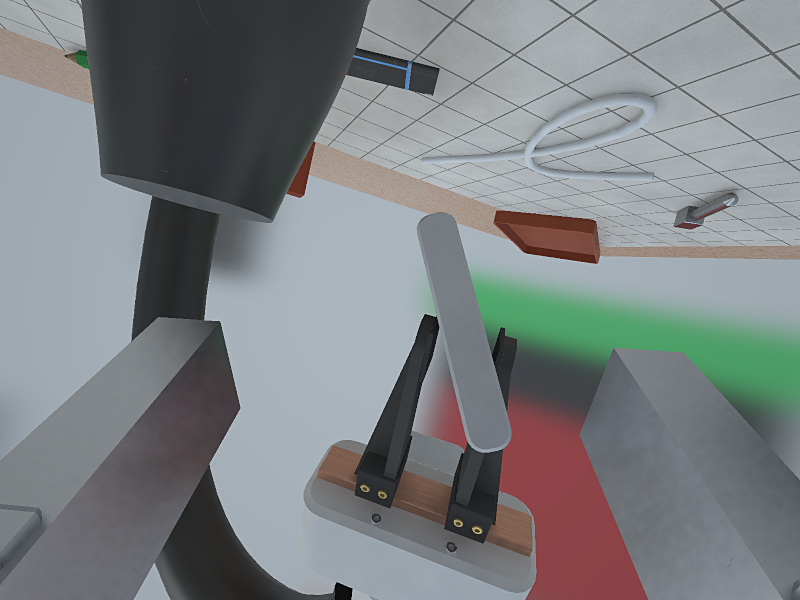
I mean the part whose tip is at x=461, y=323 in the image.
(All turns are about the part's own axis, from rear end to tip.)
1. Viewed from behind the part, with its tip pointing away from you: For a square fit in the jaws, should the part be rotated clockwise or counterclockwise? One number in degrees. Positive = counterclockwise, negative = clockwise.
29
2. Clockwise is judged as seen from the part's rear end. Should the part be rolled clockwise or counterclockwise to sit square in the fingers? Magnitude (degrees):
29 degrees counterclockwise
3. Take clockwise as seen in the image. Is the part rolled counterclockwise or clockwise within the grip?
counterclockwise
